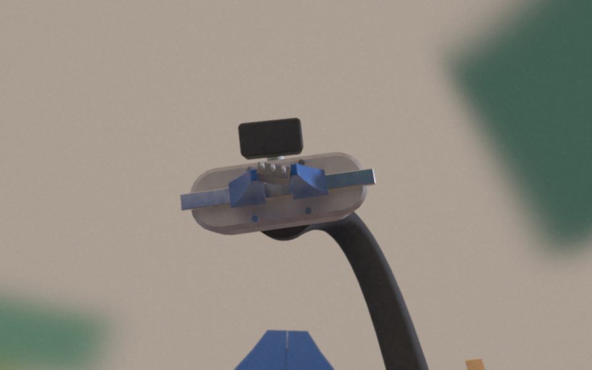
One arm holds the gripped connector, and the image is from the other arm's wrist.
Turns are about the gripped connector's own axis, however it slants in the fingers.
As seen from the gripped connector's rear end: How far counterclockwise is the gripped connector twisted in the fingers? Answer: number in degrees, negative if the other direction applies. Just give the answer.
+17
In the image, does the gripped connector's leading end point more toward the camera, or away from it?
toward
